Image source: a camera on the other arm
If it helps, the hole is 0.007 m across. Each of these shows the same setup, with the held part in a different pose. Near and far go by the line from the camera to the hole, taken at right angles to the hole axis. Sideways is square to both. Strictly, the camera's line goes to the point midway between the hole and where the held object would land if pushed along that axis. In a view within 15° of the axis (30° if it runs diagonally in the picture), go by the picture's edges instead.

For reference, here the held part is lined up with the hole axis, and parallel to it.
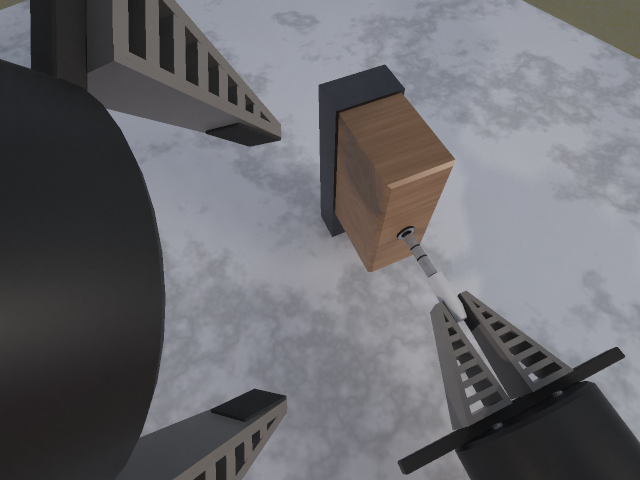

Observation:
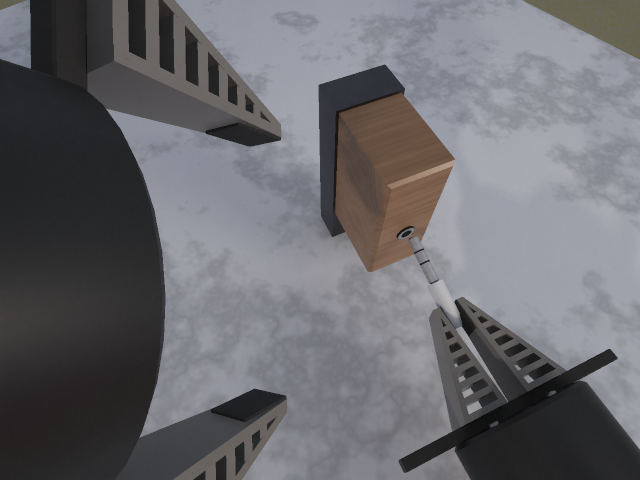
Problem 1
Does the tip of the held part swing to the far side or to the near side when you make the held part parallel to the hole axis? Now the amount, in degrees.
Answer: Far side, 13°
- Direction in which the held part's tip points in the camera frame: [-0.39, -0.89, 0.22]

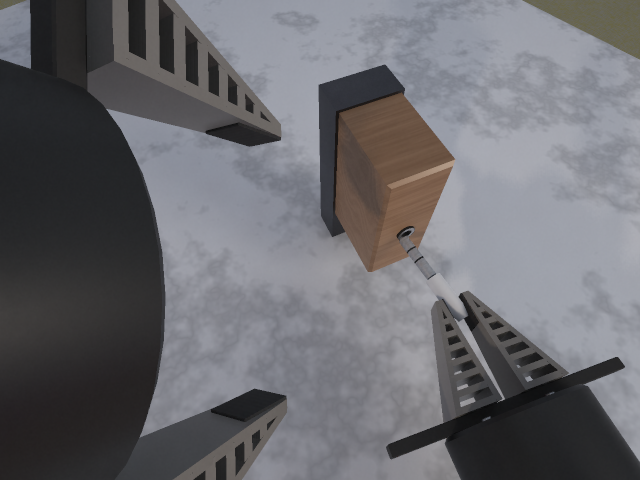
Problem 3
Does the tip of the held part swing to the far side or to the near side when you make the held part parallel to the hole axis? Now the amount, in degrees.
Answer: Far side, 7°
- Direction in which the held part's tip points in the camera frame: [-0.52, -0.78, 0.36]

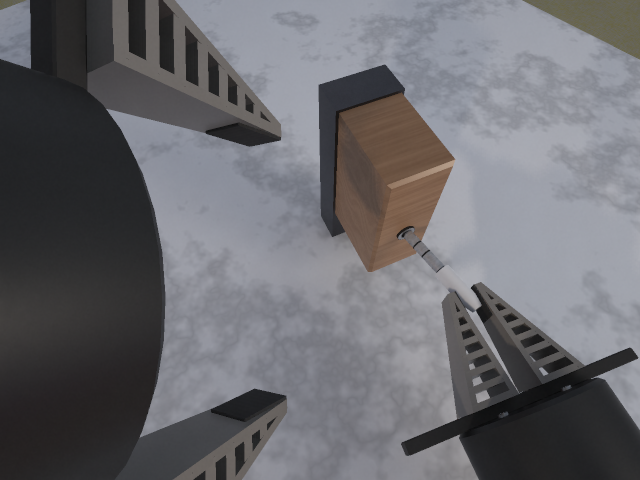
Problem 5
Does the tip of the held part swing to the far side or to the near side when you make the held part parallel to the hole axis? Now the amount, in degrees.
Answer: Far side, 5°
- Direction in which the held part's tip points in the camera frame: [-0.57, -0.71, 0.41]

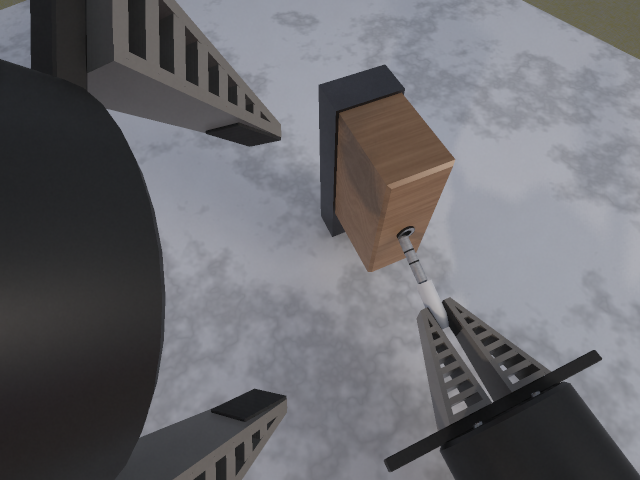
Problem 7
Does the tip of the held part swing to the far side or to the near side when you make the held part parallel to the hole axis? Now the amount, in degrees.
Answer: Far side, 14°
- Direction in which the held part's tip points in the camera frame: [-0.37, -0.91, 0.21]

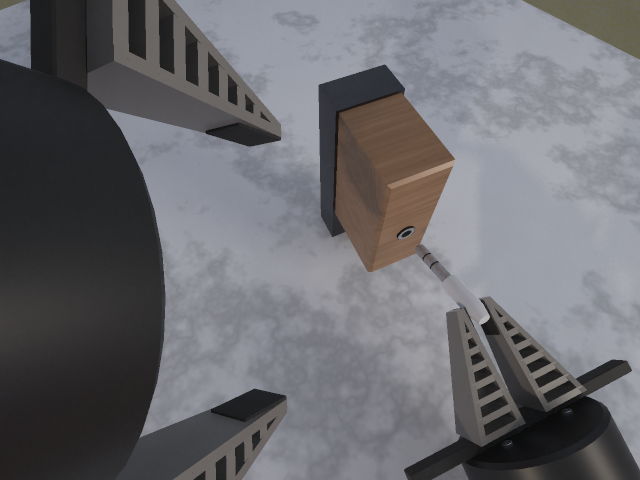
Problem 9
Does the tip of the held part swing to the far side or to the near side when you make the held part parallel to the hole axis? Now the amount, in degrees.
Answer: Near side, 16°
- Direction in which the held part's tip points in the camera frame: [-0.39, -0.60, 0.70]

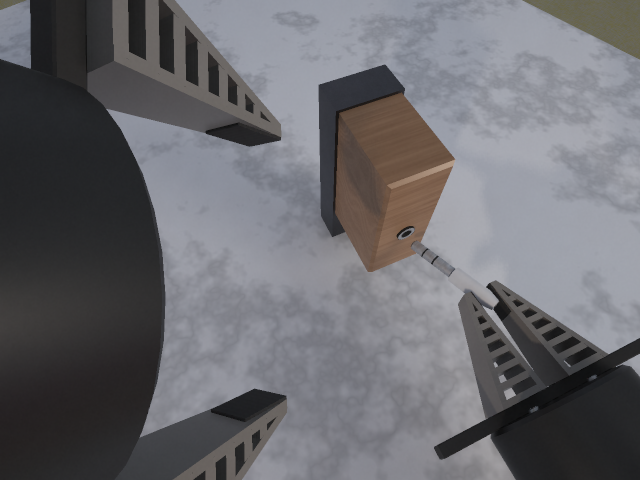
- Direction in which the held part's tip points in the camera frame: [-0.67, -0.58, 0.47]

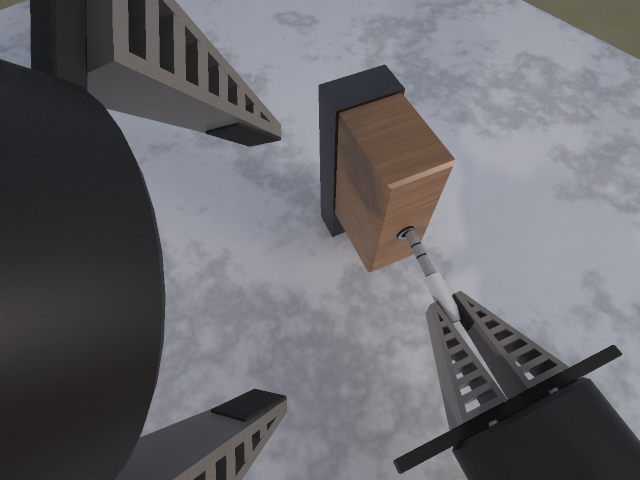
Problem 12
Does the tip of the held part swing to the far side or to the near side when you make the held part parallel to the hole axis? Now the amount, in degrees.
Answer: Far side, 2°
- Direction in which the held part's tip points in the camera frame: [-0.34, -0.85, 0.41]
